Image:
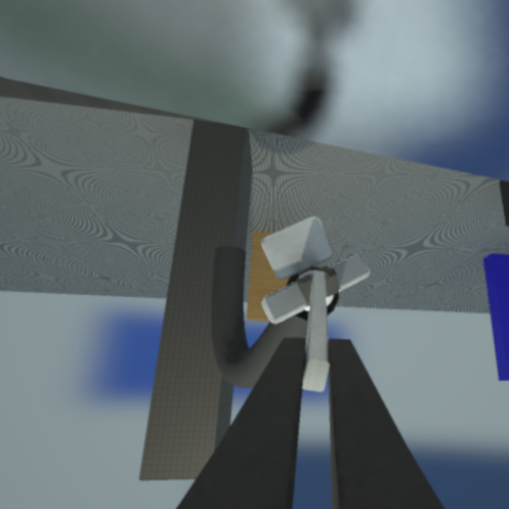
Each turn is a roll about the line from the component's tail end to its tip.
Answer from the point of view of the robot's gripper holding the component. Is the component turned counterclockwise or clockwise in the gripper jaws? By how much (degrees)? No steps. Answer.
clockwise, 8°
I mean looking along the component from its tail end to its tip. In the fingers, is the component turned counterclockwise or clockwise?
clockwise
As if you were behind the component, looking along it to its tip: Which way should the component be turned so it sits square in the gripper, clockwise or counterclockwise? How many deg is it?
counterclockwise, 8°
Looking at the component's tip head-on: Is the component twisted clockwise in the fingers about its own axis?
no
